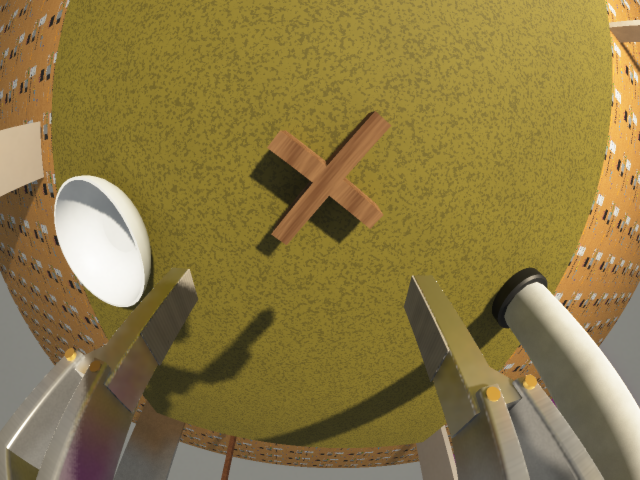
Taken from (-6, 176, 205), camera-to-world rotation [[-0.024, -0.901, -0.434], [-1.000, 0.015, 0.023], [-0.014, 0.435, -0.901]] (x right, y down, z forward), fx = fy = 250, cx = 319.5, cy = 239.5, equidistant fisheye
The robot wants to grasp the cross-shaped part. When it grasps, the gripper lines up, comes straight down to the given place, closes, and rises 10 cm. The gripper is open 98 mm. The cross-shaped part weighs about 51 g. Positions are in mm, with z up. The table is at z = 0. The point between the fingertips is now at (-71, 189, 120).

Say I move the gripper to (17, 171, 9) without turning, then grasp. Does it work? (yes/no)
no
